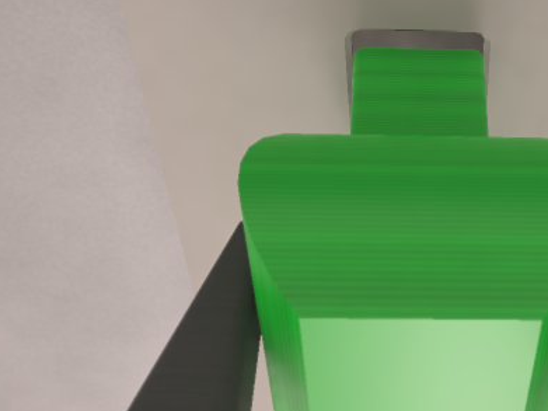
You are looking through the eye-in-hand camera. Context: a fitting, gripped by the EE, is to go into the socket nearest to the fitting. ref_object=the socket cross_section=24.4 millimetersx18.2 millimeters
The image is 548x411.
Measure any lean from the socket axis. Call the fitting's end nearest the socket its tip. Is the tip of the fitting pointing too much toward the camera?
Yes
